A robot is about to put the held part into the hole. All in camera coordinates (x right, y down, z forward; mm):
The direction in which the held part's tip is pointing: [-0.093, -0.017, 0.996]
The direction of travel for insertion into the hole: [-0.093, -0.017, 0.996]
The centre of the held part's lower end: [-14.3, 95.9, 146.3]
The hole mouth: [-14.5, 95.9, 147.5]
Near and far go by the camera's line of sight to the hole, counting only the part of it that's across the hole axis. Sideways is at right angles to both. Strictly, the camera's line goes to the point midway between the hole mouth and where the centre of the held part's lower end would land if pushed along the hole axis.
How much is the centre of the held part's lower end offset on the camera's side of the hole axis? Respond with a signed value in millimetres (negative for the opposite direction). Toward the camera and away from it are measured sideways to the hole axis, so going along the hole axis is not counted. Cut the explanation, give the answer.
0.0
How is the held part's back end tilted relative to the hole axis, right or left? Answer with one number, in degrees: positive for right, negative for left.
0
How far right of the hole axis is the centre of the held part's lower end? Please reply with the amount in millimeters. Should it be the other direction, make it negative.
0.0
